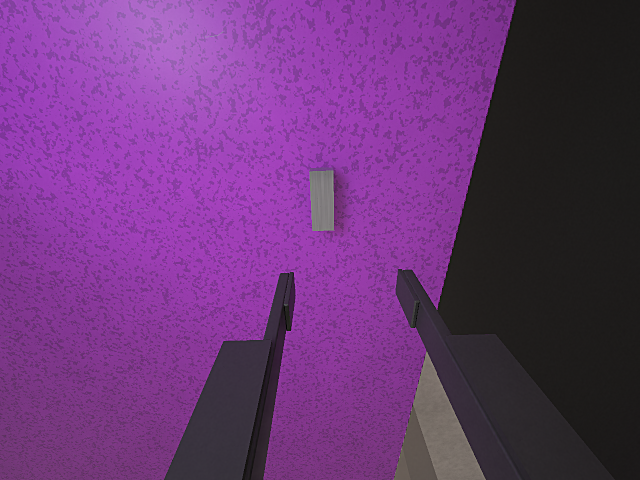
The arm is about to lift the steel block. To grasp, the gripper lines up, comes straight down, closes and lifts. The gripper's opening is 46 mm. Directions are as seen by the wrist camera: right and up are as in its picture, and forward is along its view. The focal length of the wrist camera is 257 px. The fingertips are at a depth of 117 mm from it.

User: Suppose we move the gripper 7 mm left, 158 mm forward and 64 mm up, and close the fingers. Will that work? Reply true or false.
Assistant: true

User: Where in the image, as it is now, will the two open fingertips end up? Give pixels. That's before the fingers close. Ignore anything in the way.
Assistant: (302, 199) and (345, 197)

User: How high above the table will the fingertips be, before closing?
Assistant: 4 mm
